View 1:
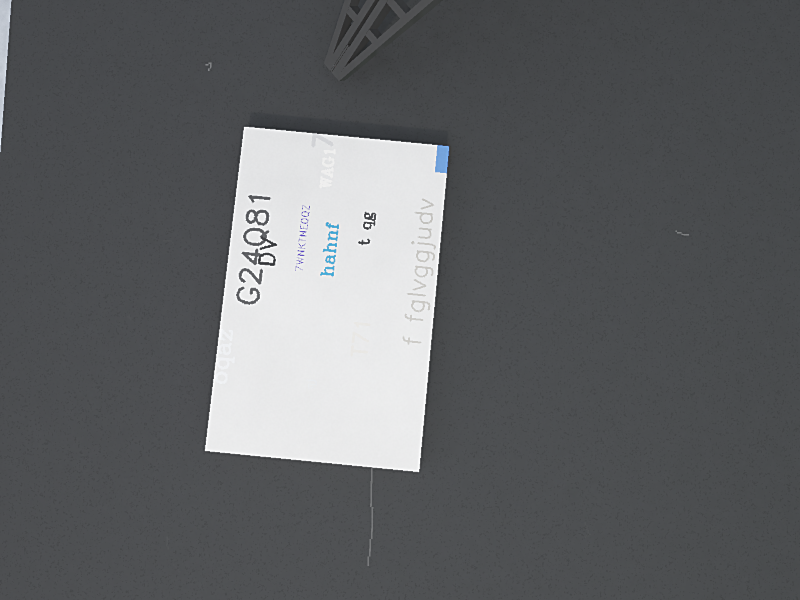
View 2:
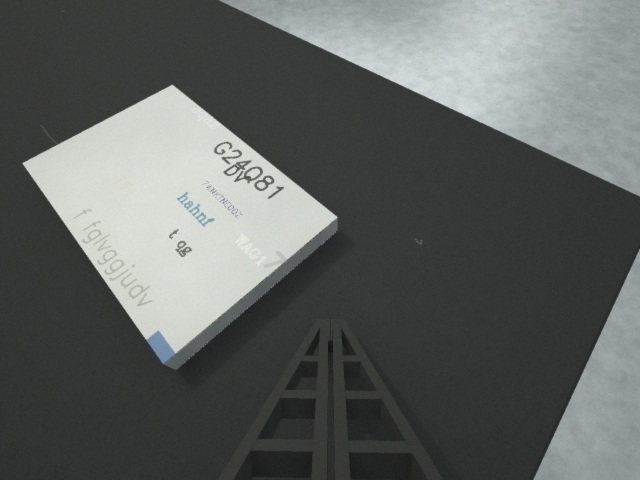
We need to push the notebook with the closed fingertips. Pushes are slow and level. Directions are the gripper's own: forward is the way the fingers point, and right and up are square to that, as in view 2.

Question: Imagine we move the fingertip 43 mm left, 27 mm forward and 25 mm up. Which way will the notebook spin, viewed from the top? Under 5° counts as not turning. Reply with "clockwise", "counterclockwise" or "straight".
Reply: straight
